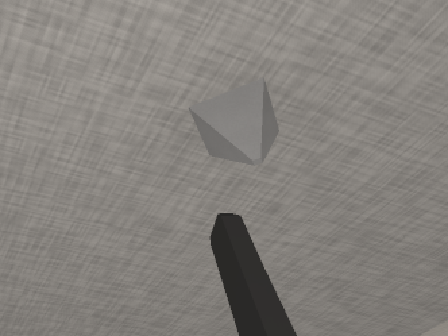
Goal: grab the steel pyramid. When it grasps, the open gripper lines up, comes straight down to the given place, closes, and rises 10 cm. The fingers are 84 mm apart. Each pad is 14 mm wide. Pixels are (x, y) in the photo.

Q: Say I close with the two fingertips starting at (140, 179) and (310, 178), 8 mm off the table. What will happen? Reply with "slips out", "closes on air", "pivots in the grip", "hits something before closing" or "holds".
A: closes on air
